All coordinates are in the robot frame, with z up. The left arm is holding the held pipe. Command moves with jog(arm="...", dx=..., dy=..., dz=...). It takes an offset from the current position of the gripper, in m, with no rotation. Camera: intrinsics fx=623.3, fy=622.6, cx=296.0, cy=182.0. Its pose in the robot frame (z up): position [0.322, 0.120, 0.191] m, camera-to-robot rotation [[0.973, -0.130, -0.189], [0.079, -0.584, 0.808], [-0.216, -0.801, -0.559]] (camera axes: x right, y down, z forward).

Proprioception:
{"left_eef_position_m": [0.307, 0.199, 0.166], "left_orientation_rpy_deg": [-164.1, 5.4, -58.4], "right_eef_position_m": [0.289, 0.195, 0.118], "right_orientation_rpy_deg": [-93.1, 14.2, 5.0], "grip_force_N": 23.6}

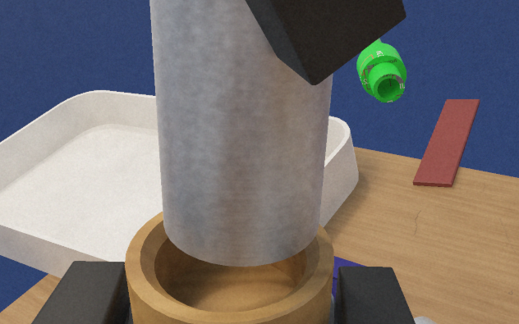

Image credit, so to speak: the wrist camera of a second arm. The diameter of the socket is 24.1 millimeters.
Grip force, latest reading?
23.6 N

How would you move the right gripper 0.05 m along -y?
jog(arm="right", dx=0.000, dy=-0.050, dz=0.000)

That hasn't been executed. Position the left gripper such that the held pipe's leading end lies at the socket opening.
jog(arm="left", dx=-0.003, dy=-0.001, dz=-0.005)
